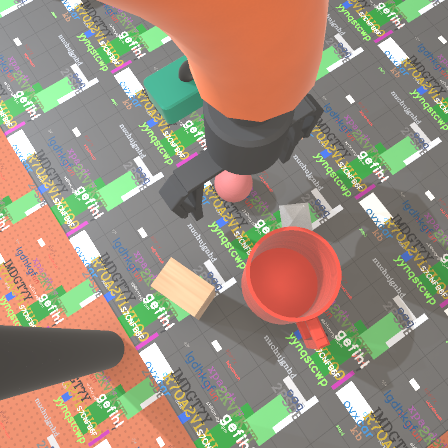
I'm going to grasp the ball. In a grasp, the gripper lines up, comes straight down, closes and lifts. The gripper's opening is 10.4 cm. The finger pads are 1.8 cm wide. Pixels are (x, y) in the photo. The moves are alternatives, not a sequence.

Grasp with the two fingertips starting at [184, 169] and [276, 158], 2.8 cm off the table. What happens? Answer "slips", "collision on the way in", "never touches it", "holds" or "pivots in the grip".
slips

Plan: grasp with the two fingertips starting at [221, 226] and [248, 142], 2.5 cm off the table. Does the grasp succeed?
Yes

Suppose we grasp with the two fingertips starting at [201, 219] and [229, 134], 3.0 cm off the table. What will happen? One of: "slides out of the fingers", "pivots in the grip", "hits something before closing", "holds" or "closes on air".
slides out of the fingers
